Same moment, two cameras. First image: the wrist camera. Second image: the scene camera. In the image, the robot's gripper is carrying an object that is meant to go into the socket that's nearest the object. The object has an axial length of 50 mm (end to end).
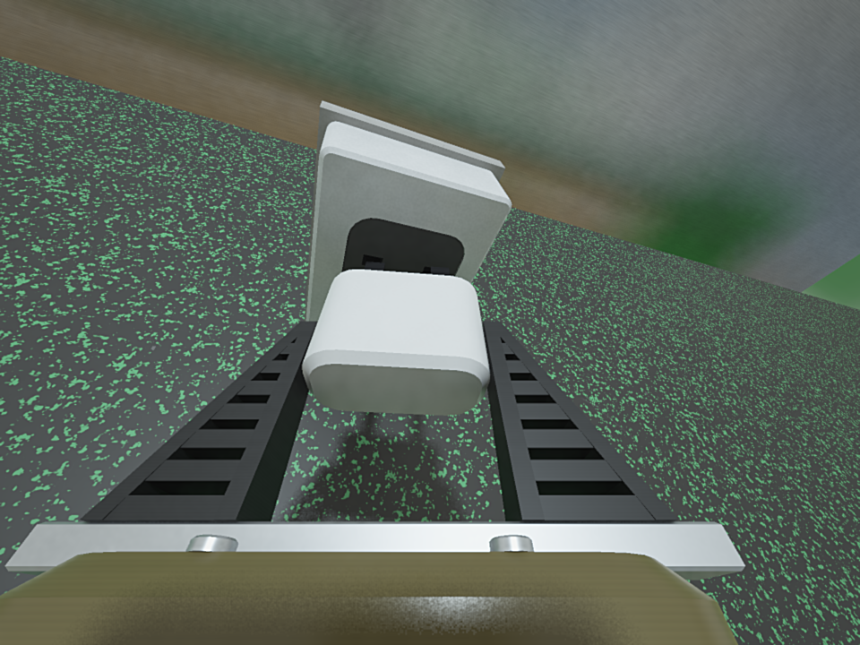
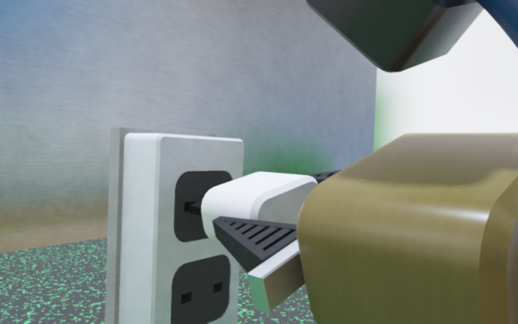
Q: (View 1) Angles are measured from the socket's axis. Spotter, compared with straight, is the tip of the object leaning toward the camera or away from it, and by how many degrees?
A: Away from the camera, 3°
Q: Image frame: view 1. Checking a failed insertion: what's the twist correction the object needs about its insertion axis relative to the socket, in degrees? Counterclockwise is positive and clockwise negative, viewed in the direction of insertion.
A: -14°
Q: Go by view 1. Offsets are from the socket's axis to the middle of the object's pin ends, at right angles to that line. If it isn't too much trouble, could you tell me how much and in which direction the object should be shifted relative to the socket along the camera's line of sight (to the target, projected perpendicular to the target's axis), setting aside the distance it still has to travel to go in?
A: 1.8 mm away from the camera
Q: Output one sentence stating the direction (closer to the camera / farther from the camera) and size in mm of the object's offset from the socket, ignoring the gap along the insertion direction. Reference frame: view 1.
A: The object is 1.8 mm closer to the camera.
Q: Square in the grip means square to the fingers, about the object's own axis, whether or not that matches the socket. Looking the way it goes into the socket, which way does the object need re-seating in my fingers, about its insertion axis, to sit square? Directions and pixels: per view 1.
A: Counterclockwise
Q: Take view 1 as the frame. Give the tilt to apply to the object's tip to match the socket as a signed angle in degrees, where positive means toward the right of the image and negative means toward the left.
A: -8°
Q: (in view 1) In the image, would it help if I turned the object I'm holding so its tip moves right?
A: No
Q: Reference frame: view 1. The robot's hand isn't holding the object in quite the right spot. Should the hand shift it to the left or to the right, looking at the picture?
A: It should shift it to the left.
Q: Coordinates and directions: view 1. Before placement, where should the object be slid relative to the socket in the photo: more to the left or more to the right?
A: It should be slid more to the left.
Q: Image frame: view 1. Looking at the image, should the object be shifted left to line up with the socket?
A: Yes
